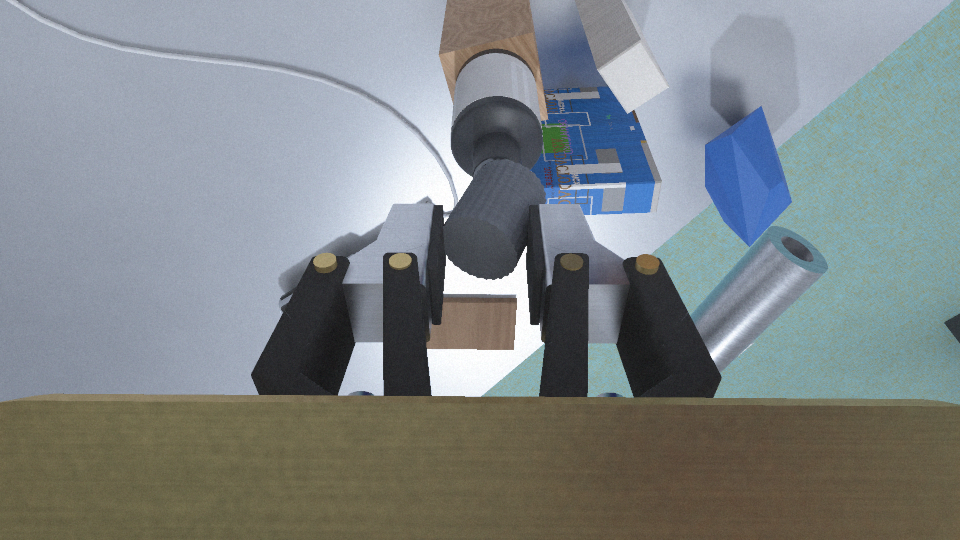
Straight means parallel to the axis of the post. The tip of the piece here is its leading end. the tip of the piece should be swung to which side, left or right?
left
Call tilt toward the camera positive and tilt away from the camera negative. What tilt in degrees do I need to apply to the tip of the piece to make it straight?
-3°
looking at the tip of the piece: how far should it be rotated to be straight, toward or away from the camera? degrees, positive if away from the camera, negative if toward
+3°
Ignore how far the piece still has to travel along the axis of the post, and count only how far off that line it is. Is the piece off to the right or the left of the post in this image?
The right
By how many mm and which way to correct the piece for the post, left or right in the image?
3.2 mm left
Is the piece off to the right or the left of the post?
It's off to the right.
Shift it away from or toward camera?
Away
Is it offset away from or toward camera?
Toward
